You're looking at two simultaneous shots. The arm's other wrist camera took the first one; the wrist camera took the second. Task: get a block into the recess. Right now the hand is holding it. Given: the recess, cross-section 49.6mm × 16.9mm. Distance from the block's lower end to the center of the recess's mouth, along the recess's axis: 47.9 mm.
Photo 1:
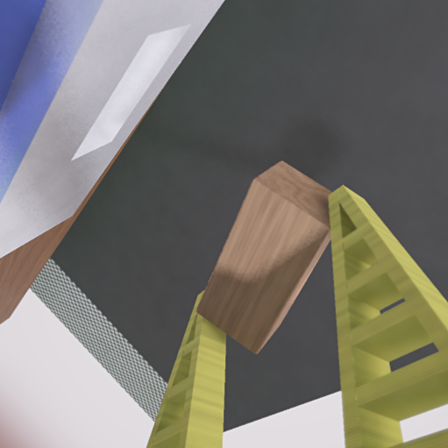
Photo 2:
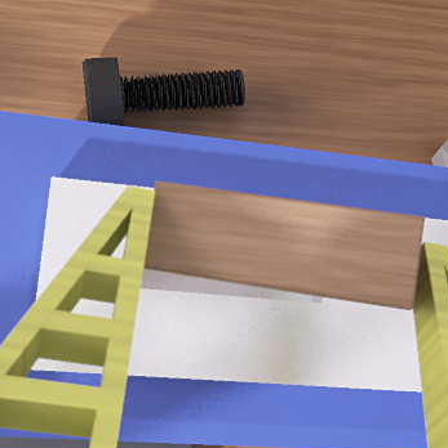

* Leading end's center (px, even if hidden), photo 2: (294, 253)
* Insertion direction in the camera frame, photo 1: [-0.66, -0.75, -0.07]
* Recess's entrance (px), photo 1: (126, 97)
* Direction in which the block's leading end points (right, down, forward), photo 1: [-0.82, -0.54, 0.17]
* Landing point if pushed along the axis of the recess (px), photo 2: (252, 265)
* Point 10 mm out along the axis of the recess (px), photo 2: (240, 261)
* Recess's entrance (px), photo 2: (234, 263)
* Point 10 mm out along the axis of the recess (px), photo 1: (152, 125)
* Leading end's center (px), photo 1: (235, 239)
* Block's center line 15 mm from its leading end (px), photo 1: (279, 269)
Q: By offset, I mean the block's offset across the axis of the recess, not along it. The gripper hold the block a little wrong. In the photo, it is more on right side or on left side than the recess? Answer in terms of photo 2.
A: Right side
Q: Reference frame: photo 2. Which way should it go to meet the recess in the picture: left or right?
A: Left
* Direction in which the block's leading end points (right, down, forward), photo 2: [0.13, 0.14, 0.98]
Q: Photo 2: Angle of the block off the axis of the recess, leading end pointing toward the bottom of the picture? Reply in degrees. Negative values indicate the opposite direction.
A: 1
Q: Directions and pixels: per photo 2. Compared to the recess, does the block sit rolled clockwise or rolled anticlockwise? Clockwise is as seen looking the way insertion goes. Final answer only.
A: Clockwise
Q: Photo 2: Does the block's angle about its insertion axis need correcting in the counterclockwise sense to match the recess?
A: Yes.
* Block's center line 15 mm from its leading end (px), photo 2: (284, 246)
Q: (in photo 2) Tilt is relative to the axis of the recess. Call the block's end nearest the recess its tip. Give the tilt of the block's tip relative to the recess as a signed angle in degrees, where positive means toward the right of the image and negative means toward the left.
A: +20°
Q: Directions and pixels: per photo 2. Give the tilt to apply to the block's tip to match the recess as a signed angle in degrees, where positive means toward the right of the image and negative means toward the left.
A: -20°
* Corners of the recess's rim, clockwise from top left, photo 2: (142, 222), (326, 241), (322, 303), (135, 288)
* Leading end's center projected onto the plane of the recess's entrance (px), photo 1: (119, 108)
